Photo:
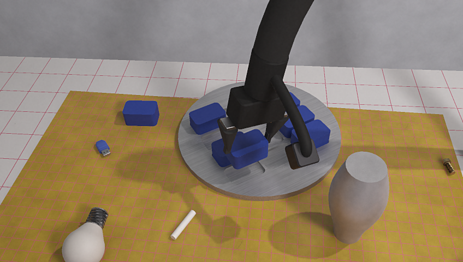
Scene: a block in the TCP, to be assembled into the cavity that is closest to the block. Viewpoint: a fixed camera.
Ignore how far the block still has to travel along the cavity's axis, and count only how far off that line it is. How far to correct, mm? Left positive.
3.7 mm
